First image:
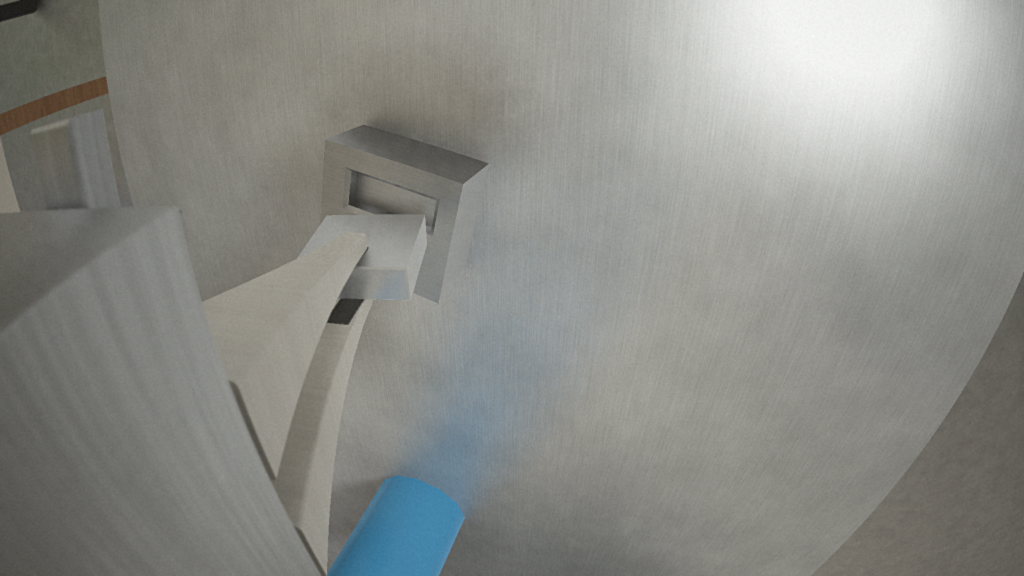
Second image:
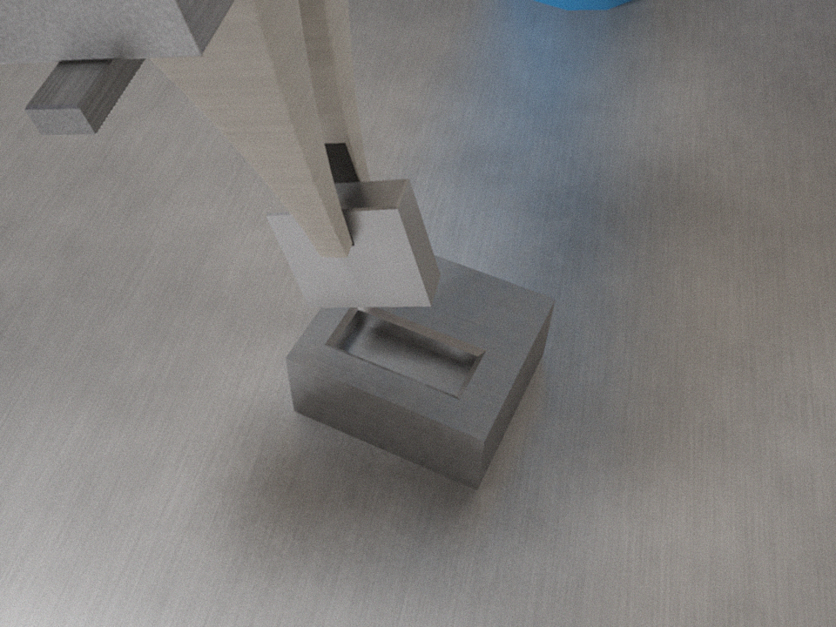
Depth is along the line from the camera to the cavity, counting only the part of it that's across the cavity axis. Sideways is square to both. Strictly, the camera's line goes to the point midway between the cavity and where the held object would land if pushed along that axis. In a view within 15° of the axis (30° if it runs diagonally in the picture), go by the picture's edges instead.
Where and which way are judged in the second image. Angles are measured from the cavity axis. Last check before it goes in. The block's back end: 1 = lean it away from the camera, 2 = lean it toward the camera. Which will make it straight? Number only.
2

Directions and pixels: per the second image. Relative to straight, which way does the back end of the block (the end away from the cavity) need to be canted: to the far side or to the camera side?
Camera side

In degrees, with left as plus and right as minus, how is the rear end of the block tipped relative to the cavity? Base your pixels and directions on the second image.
+15°

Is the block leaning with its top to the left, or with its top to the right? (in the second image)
Top to the left

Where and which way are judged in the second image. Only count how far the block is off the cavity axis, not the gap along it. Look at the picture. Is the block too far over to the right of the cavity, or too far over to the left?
left

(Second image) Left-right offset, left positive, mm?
9.0 mm

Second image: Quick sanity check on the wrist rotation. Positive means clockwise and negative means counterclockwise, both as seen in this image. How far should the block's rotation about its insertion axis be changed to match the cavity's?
12°

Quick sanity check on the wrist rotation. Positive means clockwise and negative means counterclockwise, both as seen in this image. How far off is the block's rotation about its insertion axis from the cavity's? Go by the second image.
-12°

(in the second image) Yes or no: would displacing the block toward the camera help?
Yes
